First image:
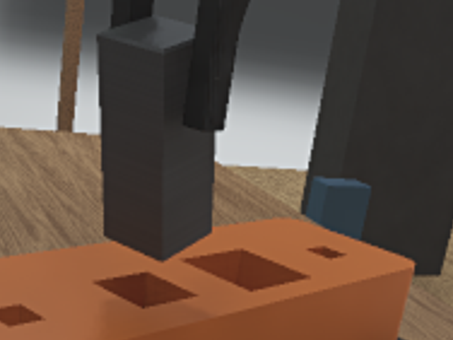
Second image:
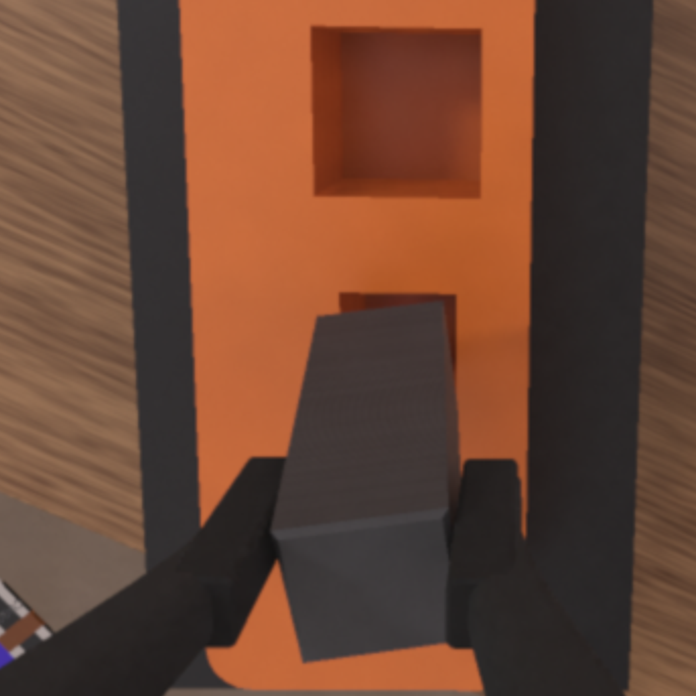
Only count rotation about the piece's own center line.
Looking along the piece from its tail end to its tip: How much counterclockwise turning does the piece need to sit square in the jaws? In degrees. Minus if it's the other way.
-6
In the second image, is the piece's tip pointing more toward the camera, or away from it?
away
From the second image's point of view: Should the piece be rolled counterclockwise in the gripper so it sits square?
no
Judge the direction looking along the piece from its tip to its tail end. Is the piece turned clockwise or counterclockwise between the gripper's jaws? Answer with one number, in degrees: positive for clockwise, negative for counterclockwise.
6
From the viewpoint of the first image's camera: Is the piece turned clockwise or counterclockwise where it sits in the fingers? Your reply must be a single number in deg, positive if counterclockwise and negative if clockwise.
6
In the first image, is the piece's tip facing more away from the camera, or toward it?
away
